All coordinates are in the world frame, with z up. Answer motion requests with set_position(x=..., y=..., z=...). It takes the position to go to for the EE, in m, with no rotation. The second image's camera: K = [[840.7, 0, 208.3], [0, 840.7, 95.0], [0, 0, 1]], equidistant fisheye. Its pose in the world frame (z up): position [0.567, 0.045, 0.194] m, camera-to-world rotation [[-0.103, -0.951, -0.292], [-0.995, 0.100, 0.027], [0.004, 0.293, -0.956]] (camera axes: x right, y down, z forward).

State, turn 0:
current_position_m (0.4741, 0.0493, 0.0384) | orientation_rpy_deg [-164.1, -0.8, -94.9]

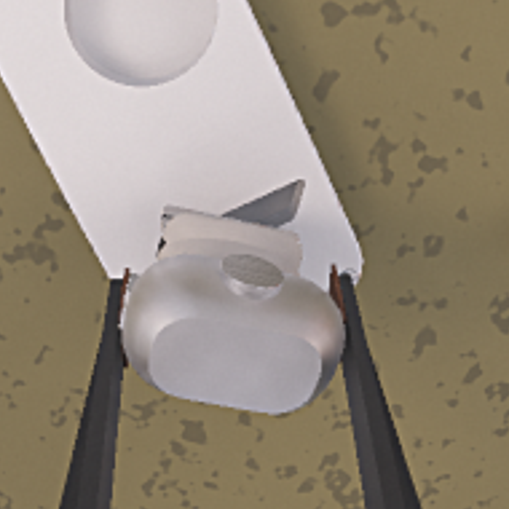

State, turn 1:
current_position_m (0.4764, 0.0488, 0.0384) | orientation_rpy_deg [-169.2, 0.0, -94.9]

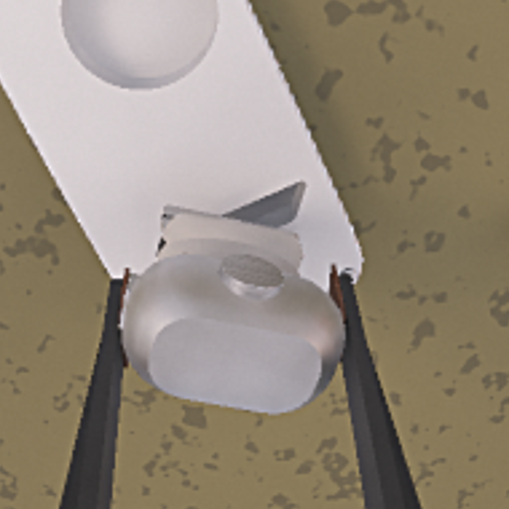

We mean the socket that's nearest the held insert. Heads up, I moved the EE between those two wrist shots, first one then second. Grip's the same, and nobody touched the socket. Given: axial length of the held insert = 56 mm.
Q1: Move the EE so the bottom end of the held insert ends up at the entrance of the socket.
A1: set_position(x=0.4779, y=0.0445, z=0.0381)
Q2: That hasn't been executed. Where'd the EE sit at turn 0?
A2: (0.4741, 0.0493, 0.0384)
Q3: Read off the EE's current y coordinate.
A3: 0.0488 m
